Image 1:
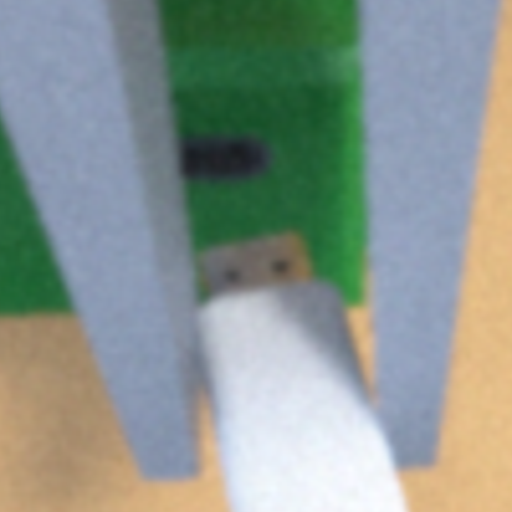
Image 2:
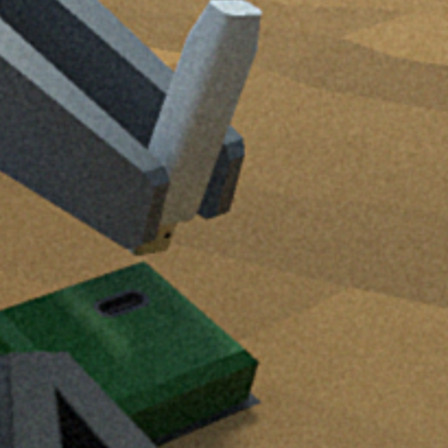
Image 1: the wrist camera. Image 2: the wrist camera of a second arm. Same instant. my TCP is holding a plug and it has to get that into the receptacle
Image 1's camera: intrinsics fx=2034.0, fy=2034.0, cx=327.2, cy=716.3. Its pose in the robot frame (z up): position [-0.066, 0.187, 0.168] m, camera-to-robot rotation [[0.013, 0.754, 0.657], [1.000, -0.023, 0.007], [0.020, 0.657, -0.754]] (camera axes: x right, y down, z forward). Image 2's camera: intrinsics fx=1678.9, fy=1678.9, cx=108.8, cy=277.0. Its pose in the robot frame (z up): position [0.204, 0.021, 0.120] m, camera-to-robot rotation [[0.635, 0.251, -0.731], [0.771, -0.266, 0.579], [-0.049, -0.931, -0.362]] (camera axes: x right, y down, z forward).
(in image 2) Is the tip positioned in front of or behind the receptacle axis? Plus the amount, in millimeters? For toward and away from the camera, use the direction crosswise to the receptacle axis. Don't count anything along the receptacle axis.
behind, 3 mm
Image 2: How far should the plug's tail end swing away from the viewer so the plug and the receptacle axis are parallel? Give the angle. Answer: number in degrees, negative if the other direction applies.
-9
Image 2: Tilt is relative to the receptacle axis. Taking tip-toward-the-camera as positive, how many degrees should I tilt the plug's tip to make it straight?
-9 degrees
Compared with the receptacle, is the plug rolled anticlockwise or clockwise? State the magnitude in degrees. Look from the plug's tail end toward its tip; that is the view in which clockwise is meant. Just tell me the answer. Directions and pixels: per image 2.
anticlockwise, 2 degrees
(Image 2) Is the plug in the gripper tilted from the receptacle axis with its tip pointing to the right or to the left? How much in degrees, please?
left, 6 degrees
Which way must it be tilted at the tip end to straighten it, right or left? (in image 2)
right
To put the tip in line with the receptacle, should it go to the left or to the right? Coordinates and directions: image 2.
left
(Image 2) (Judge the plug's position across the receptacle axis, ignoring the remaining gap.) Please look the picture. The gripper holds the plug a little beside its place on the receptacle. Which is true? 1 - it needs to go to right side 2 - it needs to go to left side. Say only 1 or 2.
2
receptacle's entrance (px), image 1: [205, 158]
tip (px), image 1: [249, 250]
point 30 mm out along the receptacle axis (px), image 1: [203, 467]
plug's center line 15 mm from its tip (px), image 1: [288, 399]
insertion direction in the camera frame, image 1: [-0.02, -0.87, 0.48]
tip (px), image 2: [147, 250]
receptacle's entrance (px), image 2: [121, 303]
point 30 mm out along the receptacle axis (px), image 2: [155, 149]
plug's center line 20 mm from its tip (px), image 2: [187, 141]
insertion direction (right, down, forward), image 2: [-0.17, 0.79, 0.59]
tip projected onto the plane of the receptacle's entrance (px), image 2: [137, 297]
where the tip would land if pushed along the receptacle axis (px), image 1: [248, 156]
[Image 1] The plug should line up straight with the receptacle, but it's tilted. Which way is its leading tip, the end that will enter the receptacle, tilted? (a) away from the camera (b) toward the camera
a
